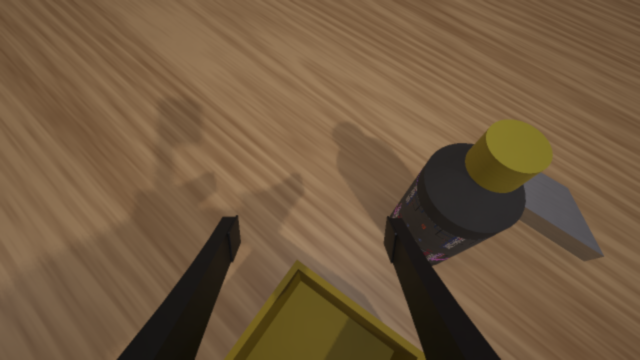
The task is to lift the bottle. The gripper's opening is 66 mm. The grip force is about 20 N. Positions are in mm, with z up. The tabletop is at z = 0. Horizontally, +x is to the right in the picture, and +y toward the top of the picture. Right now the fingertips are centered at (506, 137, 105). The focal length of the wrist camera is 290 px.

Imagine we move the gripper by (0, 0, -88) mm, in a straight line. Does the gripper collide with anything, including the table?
Yes
